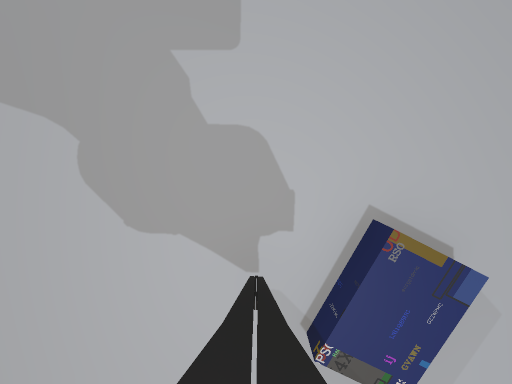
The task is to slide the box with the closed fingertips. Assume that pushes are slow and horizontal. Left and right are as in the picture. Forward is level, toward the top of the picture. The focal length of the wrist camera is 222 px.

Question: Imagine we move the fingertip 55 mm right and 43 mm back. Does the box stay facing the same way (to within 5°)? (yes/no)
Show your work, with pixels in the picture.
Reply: The push goes from (256, 279) to (346, 346).
In the picture, it goes mostly right.
The center of mass is at (387, 308).
The push's line passes below the center of mass.
Pushing right, below the center of mass, turns it counterclockwise.
Answer: no

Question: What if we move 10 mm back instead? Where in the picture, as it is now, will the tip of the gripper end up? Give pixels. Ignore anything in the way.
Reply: (256, 296)
